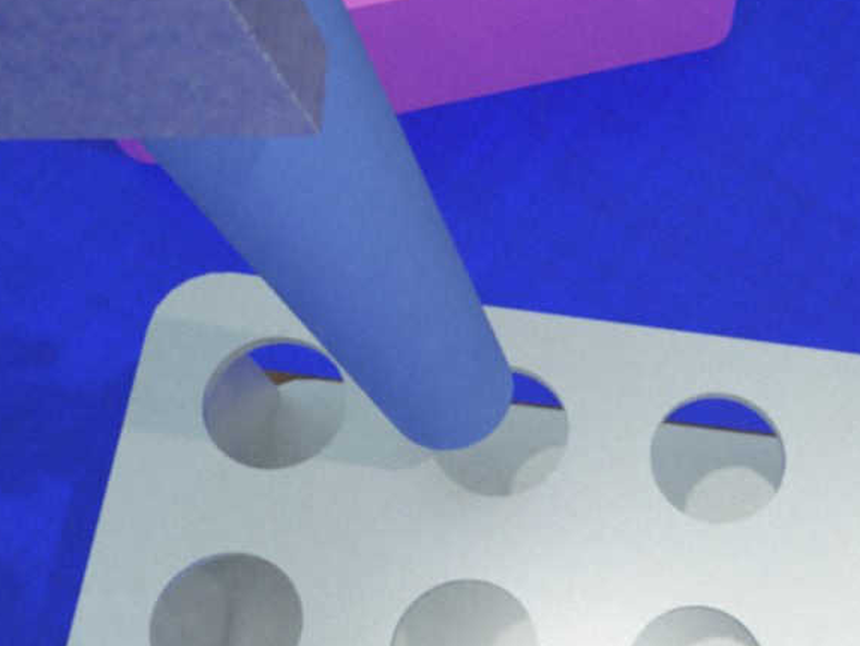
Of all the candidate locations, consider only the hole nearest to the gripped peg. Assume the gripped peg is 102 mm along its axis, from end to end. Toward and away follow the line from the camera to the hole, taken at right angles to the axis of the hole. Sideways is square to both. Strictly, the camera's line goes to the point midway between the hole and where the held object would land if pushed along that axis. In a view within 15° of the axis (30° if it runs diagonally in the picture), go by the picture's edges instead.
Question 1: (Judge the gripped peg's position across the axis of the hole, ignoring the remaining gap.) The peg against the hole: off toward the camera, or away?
away
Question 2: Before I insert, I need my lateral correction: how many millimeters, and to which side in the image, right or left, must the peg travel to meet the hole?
4.9 mm, right
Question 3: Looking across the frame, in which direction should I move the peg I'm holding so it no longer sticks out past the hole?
To the right.
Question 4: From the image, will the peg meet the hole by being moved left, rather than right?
No
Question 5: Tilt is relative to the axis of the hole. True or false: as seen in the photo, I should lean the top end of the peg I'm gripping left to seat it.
False
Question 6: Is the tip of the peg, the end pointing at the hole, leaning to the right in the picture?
Yes
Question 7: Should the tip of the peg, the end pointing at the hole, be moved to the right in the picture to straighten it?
No
